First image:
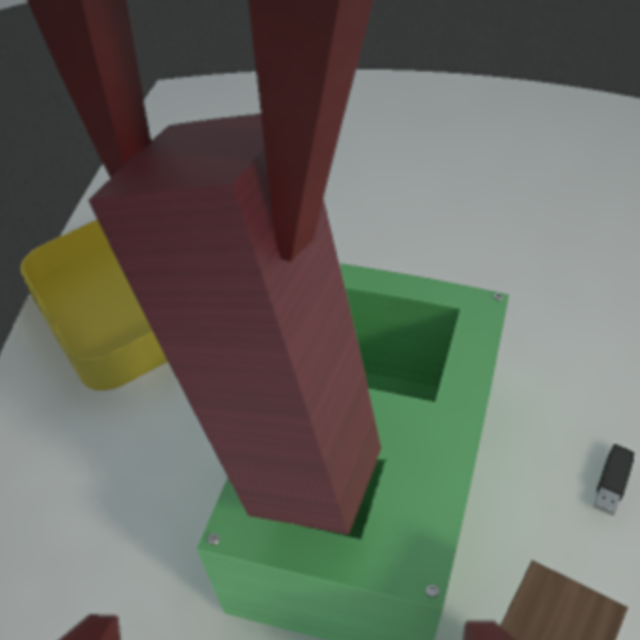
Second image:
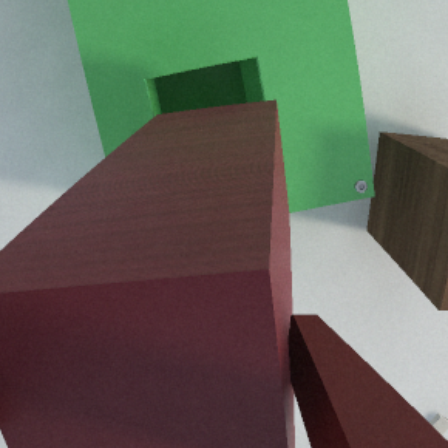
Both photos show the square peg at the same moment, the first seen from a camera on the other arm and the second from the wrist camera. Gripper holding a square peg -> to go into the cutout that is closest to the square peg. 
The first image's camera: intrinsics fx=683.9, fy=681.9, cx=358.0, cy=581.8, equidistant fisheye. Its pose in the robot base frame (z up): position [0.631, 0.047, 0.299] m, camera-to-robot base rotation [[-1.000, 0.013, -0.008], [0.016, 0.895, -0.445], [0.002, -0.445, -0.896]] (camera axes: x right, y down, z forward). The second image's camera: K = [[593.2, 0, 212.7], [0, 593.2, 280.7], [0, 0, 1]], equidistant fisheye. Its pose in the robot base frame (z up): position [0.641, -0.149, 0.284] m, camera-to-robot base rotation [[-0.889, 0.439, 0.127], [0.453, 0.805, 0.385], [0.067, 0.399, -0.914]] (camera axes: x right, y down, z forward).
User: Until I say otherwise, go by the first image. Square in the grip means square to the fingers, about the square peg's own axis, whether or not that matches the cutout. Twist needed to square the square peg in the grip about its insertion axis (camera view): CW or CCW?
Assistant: CW
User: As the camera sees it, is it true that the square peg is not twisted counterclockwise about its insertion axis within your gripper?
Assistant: No
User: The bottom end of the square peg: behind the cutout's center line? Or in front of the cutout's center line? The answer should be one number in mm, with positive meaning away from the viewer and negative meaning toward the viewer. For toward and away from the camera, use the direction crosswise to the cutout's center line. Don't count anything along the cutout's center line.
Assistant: -11.7
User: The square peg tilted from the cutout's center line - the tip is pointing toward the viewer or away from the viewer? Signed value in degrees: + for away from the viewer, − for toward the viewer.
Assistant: -4
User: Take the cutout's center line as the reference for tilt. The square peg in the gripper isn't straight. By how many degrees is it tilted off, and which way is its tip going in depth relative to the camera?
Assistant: 4°, tip toward the camera
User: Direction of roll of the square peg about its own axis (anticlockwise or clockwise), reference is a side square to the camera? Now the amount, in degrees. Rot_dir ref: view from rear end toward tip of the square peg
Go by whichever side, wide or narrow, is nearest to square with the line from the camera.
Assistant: Clockwise, 36°
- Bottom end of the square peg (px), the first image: (315, 481)
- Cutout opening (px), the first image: (325, 486)
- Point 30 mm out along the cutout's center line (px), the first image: (322, 442)
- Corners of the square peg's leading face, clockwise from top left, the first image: (286, 435), (381, 448), (348, 534), (248, 516)
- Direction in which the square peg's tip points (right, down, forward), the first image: [0.17, 0.48, 0.86]
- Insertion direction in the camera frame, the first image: [0.00, 0.44, 0.90]
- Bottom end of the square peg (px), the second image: (224, 164)
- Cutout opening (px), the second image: (212, 121)
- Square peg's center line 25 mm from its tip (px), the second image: (216, 184)
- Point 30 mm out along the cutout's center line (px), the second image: (218, 134)
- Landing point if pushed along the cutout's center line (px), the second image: (219, 152)
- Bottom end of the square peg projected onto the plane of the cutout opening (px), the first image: (318, 511)
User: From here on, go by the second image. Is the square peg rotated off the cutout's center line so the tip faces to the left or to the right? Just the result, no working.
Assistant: Right
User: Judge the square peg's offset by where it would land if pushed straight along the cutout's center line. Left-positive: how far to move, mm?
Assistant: 2.8 mm
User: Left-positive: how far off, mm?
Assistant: -2.8 mm
